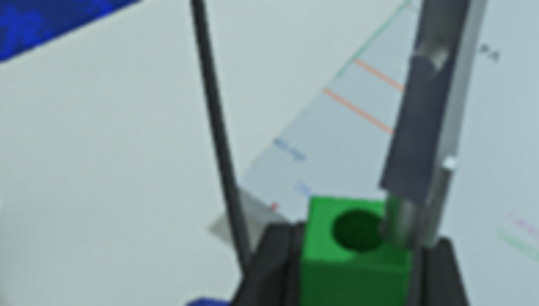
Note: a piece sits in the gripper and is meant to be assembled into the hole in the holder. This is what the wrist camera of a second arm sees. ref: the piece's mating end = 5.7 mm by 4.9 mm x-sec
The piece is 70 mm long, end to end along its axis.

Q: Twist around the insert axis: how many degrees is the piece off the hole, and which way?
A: 22°, clockwise
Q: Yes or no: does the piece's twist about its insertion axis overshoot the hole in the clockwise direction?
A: Yes
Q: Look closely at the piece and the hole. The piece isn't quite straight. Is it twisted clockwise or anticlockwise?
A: clockwise
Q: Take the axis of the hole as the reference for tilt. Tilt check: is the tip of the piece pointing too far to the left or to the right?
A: left
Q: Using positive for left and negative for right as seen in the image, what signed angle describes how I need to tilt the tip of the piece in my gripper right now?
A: -3°
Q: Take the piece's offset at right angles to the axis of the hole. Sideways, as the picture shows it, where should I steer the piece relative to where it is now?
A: Further left
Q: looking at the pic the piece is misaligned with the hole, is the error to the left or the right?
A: to the right
